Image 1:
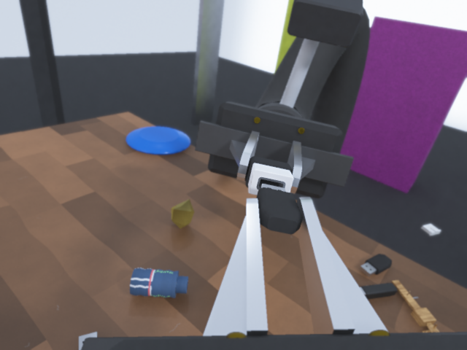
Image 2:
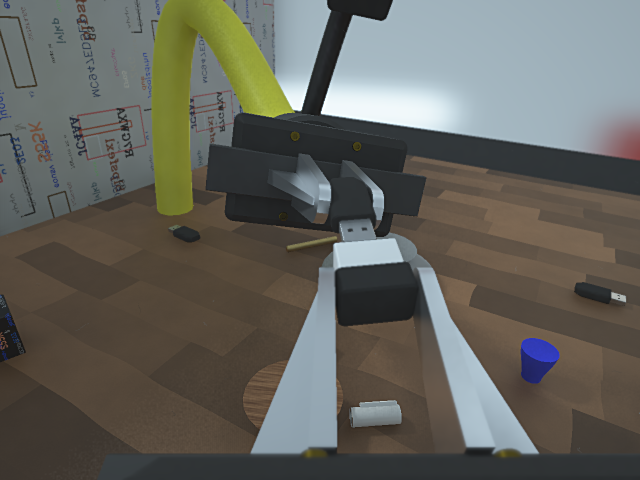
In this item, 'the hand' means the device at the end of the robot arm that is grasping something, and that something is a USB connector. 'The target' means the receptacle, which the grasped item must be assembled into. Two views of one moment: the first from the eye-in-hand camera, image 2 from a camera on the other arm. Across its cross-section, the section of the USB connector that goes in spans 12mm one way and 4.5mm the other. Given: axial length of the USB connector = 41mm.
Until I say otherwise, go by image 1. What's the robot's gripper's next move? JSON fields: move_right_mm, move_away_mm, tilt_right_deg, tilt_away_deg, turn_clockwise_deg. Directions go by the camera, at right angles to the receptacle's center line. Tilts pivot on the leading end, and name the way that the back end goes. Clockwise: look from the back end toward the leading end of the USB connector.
{"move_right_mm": -0.2, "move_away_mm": -0.2, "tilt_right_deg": 0, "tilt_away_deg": 0, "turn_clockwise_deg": 0}

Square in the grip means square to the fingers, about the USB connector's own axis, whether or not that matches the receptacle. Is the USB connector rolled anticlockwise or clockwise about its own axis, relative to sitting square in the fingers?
Clockwise
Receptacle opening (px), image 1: x=271, y=185
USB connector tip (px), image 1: x=272, y=189
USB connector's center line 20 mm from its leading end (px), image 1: x=276, y=204
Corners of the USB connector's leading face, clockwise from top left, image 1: x=262, y=183, x=285, y=188, x=282, y=196, x=260, y=191
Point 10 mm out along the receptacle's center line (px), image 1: x=272, y=192
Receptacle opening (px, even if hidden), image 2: x=363, y=255
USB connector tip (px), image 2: x=359, y=244
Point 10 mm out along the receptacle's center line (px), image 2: x=358, y=237
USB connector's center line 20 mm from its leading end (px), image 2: x=350, y=211
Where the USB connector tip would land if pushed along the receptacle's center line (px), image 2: x=362, y=255
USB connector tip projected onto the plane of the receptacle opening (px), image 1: x=271, y=185
